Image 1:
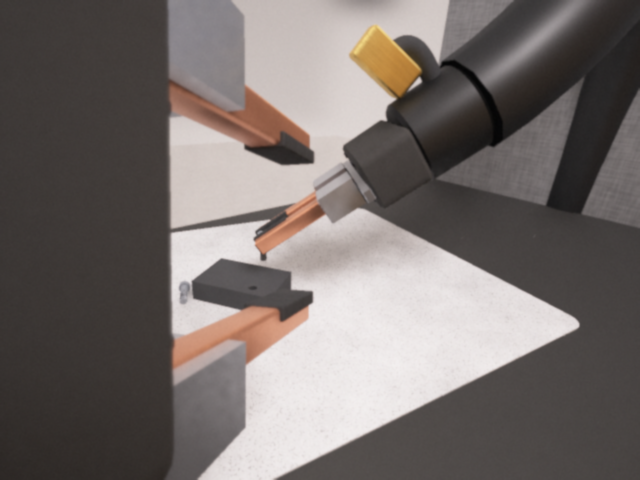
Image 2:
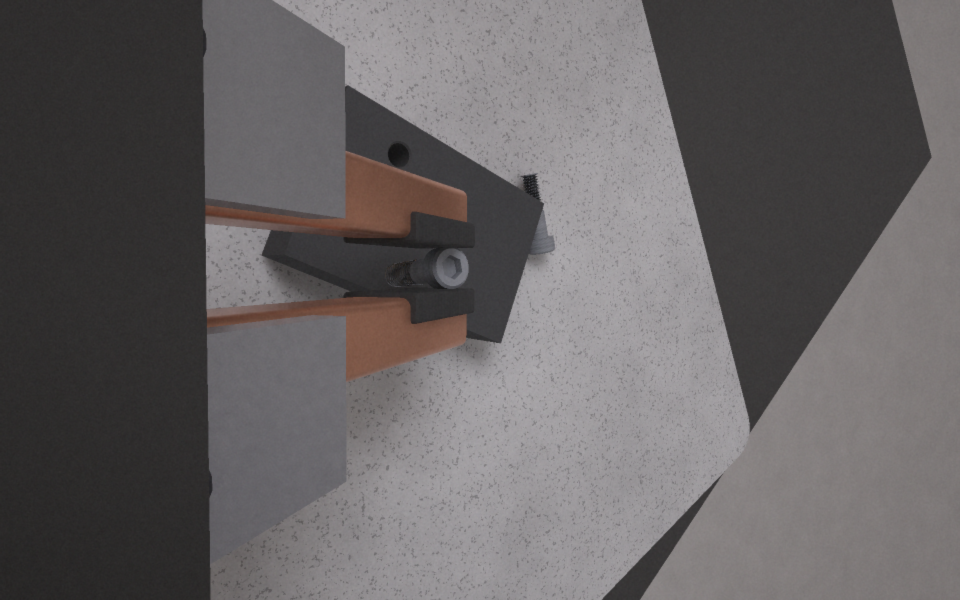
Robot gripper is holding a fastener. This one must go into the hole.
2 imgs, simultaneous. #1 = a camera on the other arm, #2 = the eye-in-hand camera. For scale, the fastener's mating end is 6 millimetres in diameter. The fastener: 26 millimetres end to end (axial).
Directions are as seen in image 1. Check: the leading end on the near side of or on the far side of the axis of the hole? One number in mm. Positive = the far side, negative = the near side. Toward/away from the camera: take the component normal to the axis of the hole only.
30.5
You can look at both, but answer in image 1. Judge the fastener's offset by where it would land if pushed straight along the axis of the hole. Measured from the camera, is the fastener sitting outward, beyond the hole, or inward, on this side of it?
Outward
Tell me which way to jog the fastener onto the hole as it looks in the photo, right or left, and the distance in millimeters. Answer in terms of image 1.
Left, 9.1 millimeters
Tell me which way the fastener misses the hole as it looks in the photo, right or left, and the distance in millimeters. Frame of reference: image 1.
Right, 9.1 millimeters
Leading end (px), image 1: [263, 259]
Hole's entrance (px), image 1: [252, 287]
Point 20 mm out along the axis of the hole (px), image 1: [252, 265]
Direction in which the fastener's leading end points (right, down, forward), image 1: [-0.06, 0.87, 0.48]
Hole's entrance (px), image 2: [399, 155]
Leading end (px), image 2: [395, 275]
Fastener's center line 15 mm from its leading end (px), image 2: [426, 270]
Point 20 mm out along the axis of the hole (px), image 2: [440, 143]
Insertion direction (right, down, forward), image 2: [-0.58, -0.04, 0.81]
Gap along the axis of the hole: 9.1 mm
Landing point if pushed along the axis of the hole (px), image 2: [378, 274]
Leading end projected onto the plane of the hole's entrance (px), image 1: [263, 268]
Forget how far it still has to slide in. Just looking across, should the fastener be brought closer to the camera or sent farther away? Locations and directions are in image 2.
farther away
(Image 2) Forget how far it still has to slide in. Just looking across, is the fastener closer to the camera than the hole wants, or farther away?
closer
